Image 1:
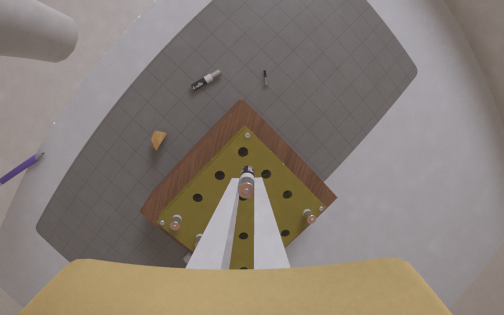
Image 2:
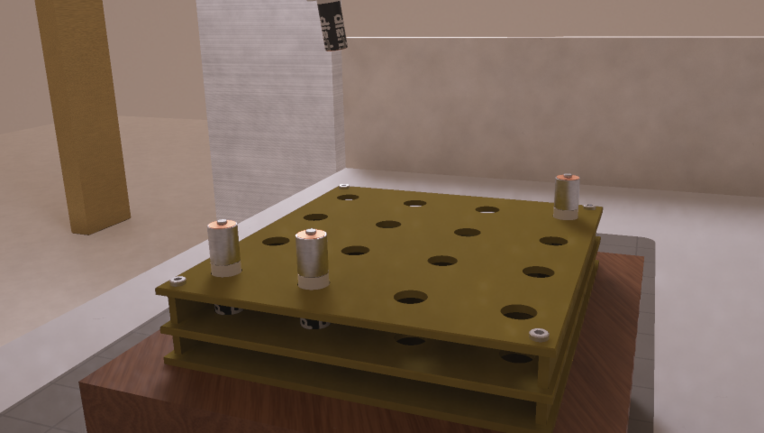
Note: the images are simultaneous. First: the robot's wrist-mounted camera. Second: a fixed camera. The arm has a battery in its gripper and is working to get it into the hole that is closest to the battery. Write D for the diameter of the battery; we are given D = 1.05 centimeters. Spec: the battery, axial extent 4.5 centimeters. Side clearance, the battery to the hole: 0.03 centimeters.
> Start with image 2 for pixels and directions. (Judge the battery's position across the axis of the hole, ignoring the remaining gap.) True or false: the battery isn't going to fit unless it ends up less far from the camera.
False

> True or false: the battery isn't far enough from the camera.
True

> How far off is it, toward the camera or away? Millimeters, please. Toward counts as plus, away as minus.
+1.9 mm

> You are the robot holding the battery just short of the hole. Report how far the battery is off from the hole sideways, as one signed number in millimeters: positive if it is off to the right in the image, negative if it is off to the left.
-2.8 mm

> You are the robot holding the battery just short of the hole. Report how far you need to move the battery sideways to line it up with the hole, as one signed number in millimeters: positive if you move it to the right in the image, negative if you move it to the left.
+2.8 mm

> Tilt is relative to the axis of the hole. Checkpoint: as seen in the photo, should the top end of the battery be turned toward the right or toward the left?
right
